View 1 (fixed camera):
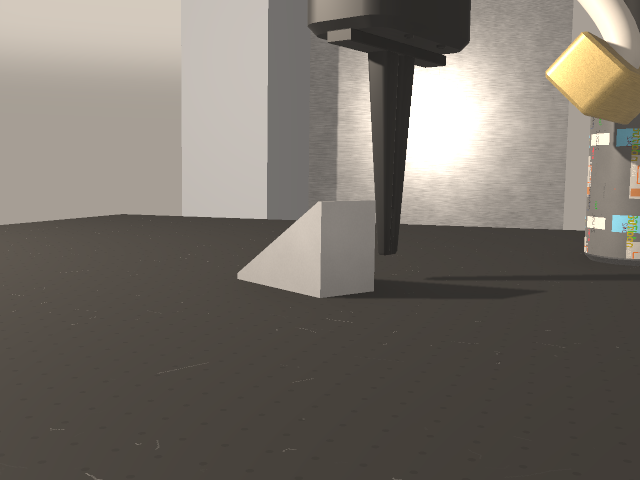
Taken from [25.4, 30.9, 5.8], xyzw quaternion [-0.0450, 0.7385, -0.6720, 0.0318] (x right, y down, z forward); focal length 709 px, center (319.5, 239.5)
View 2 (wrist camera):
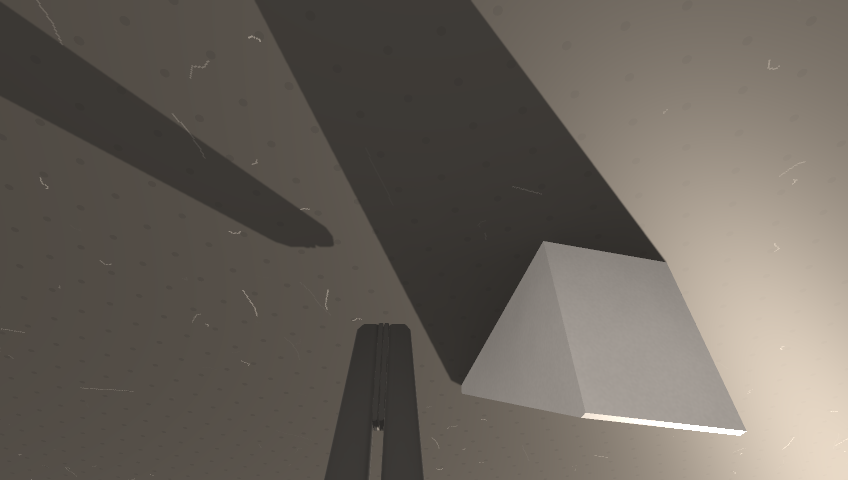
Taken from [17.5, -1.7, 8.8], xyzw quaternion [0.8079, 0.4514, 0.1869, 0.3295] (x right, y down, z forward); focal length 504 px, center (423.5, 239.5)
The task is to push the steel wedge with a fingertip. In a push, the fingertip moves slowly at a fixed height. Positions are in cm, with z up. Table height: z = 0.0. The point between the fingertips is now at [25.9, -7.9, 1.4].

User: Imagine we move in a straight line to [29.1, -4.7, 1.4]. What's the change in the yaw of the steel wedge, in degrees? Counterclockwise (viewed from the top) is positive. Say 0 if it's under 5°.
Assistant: 0
